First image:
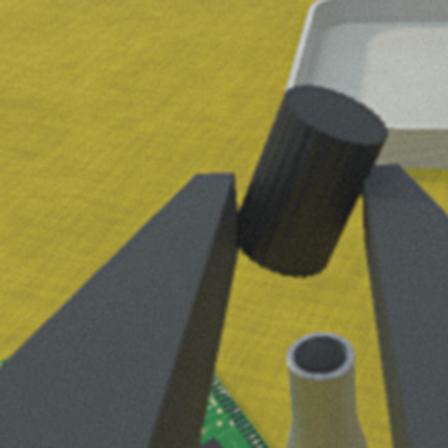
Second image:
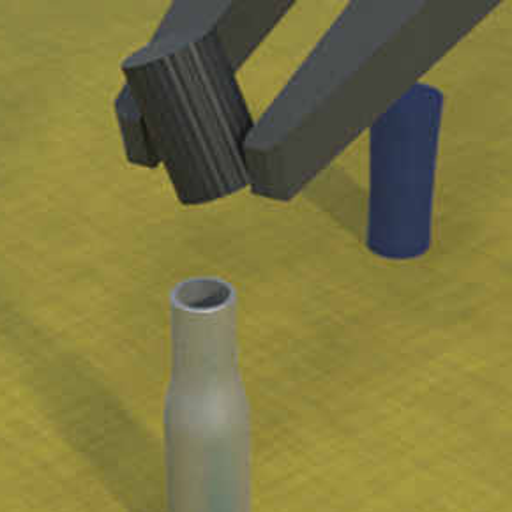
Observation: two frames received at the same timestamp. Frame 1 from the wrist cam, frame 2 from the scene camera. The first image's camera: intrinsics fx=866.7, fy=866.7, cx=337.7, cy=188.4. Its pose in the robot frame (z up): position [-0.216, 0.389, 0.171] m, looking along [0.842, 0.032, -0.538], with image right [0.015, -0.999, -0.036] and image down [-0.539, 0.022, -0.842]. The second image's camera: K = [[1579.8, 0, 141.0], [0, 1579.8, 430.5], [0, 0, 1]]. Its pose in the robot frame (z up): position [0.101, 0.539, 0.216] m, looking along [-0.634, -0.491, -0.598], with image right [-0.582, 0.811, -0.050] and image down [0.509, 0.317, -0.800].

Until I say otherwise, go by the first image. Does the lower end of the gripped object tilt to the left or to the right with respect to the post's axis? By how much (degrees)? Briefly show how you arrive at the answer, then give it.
Lower end at x=280, y=244
20 mm back along its center line: x=324, y=143
If it were straight, that would be at x=271, y=138
The difference has a component of 52.7 px to the right
At about 6.56 px/mm, that's 52.7 / 6.56 = 8.0 mm
Its back end leans asin(8.0 / 20) = 24° that way, so its lower end points to the left
Answer: 24 degrees left

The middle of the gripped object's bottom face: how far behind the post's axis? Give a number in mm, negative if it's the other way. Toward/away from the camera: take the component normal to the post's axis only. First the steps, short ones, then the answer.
The first image: lower end at x=280, y=244, post at x=320, y=354
The second image: lower end at x=224, y=181, post at x=202, y=293
Let g be the gap along the axis, d the offset away from the first image's camera, and s the offset to the right in the first image
s ≈ -5.4 mm
In the first image it looks 18.2 mm out along the axis: 0.73 g + 0.69 d + 0.02 s = 18.2
In the second image it looks 19.0 mm out along the axis: 0.85 g - 0.46 d + 0.26 s = 19.0
Solving: g = 24.4 mm, d = 0.7 mm
Answer: 0.7
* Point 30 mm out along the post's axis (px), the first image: x=311, y=216
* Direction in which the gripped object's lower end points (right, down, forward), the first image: [-0.37, 0.81, 0.46]
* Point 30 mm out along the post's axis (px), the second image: x=198, y=144
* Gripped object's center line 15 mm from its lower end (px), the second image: x=191, y=102
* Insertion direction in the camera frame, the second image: [0.05, 0.80, 0.60]
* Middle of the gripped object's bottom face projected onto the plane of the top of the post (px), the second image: x=227, y=302
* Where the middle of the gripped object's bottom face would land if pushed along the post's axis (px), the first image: x=290, y=354
